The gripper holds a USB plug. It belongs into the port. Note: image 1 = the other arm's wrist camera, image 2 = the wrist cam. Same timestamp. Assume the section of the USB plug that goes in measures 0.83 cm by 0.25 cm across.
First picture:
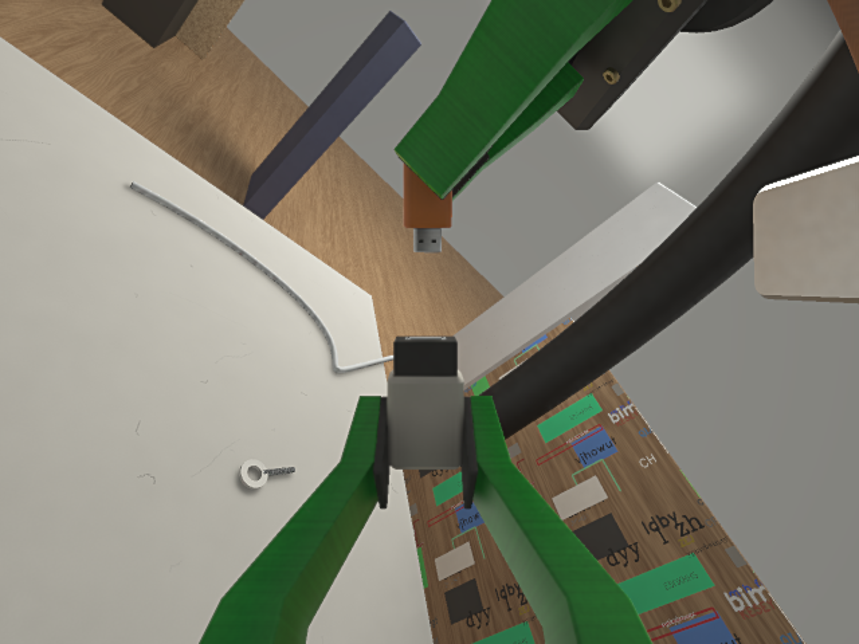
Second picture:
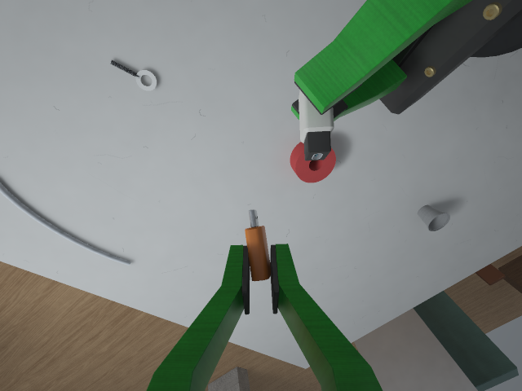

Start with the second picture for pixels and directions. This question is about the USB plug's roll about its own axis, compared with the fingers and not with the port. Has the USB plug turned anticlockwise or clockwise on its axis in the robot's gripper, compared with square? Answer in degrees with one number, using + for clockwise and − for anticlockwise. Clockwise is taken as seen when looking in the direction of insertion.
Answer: -8
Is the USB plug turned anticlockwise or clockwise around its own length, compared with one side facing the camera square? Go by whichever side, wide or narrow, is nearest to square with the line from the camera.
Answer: anticlockwise
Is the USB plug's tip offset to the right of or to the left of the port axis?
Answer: left
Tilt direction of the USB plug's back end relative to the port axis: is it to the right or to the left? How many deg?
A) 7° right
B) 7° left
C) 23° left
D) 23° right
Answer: A
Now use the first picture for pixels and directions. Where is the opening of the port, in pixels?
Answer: (425, 338)
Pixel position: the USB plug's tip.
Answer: (427, 252)
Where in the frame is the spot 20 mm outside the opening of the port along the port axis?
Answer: (425, 251)
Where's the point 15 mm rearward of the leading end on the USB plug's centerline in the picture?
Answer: (427, 199)
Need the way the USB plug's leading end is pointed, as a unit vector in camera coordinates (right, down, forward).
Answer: [-0.01, 0.97, 0.24]
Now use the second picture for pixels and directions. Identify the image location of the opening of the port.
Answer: (317, 156)
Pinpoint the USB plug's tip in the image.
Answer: (252, 210)
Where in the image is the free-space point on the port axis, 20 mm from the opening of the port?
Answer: (319, 204)
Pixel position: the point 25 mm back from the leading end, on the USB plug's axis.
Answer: (261, 271)
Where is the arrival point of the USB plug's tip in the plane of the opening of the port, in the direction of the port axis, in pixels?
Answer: (251, 159)
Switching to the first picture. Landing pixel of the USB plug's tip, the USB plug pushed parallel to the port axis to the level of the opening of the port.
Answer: (427, 323)
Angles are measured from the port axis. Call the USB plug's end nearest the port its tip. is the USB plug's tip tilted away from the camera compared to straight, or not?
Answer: yes
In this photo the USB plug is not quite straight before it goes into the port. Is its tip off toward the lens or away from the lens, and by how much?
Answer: Away from the lens, 7°
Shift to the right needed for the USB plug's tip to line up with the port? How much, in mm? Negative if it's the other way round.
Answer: 0
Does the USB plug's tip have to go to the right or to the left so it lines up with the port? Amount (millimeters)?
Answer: 0 mm
